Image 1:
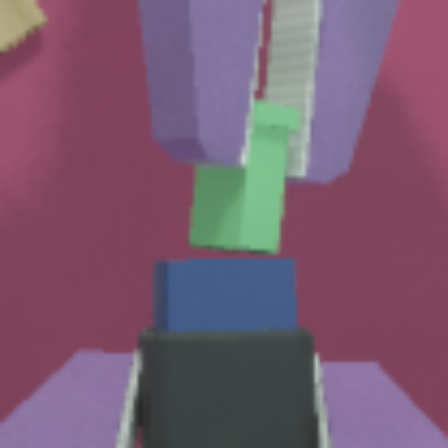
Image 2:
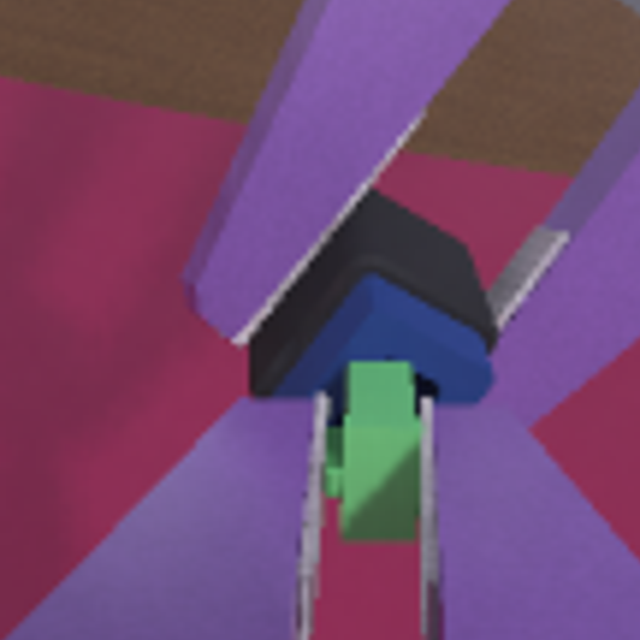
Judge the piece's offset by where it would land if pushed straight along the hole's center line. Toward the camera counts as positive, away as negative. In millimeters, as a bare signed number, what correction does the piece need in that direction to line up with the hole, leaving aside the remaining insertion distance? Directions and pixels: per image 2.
-1.3

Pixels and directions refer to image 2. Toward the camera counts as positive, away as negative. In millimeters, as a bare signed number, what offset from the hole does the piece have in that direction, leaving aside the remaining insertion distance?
1.3

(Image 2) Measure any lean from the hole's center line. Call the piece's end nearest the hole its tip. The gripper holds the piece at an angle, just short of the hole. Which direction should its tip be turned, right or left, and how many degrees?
Left, 4 degrees

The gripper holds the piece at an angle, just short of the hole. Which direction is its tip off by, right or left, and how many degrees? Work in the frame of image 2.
Right, 4 degrees

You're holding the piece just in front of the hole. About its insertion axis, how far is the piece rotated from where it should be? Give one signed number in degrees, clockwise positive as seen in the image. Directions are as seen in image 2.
-33°

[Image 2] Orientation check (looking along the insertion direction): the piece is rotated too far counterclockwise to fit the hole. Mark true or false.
True

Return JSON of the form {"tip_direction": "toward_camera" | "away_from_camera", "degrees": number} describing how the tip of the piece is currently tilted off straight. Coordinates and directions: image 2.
{"tip_direction": "away_from_camera", "degrees": 6}
